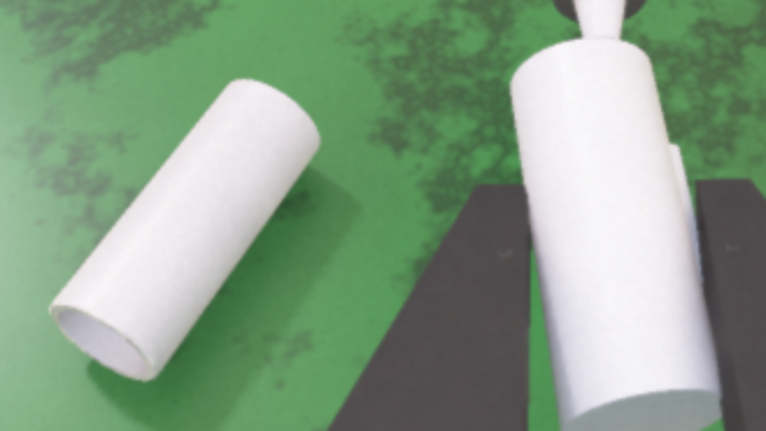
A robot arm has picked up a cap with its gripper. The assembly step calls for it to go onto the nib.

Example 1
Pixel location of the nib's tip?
(602,45)
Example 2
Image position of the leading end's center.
(580,77)
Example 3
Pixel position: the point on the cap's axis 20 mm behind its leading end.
(612,244)
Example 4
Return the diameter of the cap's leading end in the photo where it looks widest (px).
142
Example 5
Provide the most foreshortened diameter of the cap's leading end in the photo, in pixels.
75
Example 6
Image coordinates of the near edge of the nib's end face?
(601,35)
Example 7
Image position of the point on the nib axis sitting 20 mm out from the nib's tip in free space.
(609,202)
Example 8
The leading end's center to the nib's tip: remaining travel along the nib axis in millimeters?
4.6 mm
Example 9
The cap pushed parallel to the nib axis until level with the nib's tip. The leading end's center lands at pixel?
(579,43)
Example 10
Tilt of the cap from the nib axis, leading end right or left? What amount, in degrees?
7° left
